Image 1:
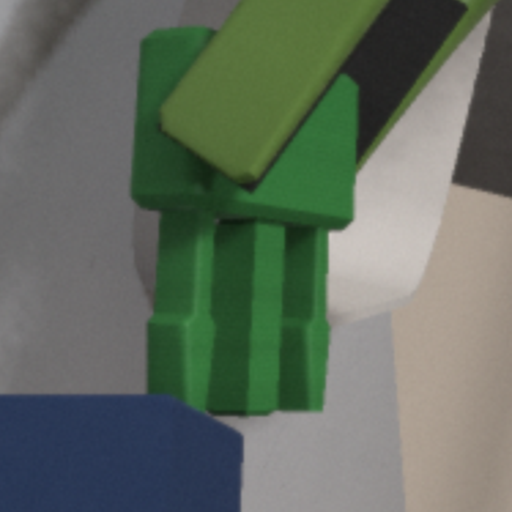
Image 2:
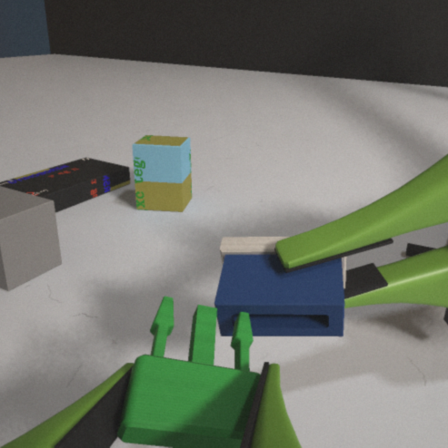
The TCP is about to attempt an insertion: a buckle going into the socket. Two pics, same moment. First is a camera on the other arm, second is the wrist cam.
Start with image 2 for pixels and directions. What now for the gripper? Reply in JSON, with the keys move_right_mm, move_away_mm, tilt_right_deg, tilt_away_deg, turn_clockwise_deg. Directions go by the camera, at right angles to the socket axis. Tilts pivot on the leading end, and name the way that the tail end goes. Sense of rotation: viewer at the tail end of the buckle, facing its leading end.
{"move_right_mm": 19.1, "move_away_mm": 2.1, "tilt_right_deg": -7, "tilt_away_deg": 2, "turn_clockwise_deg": -25}
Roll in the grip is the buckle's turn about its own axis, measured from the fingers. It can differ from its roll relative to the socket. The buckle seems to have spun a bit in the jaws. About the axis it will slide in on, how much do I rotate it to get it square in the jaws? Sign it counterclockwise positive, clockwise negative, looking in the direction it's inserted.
25°
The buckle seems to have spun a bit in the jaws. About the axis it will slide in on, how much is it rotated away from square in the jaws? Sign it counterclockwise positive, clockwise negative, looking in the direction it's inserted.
-25°
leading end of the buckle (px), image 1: [240, 415]
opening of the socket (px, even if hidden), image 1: [127, 415]
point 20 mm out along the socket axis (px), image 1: [149, 154]
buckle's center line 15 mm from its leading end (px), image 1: [249, 240]
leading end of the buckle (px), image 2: [205, 310]
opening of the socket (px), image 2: [280, 321]
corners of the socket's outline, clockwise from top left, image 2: [230, 314], [329, 314], [329, 328], [233, 327]
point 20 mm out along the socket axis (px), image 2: [274, 395]
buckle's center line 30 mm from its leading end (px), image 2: [194, 432]
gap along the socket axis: 1.5 mm
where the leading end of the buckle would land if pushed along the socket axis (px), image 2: [206, 305]
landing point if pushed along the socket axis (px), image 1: [239, 433]
